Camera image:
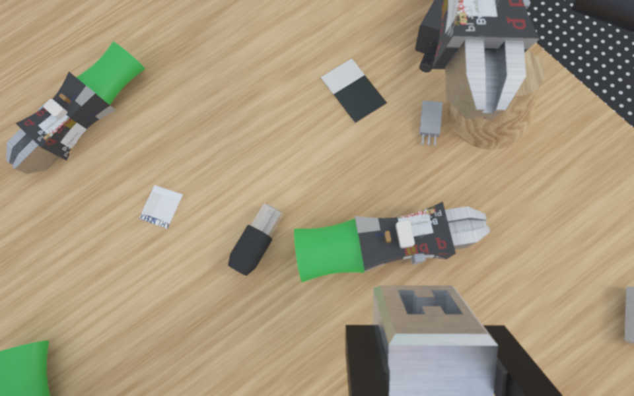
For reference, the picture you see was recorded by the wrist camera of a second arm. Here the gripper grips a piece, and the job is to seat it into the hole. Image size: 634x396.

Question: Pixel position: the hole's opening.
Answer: (428, 301)
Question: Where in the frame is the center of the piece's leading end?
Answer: (484, 114)
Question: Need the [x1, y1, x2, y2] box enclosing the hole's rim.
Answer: [398, 289, 461, 314]
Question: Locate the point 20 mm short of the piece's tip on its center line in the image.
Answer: (481, 58)
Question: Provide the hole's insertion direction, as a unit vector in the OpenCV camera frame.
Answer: [0.01, 0.98, 0.20]
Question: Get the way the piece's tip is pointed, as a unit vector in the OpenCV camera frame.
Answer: [-0.01, 0.99, -0.15]
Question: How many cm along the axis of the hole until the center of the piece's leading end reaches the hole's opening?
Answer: 6.61 cm
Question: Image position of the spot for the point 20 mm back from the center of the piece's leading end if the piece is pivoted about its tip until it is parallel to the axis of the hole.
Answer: (489, 50)
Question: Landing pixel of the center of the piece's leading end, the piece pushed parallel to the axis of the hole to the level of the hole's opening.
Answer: (470, 299)
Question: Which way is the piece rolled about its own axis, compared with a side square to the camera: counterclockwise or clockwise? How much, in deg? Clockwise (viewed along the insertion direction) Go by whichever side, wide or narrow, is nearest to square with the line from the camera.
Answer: 25 degrees counterclockwise
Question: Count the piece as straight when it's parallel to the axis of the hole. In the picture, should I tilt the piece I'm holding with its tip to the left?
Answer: Yes
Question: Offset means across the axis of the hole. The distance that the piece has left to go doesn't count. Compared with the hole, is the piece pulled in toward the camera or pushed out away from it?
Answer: Pushed out
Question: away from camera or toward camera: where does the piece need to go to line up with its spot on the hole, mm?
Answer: toward camera, 6.4 mm
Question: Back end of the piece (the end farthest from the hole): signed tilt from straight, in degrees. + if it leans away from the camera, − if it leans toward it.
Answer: 20°
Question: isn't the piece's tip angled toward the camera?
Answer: yes
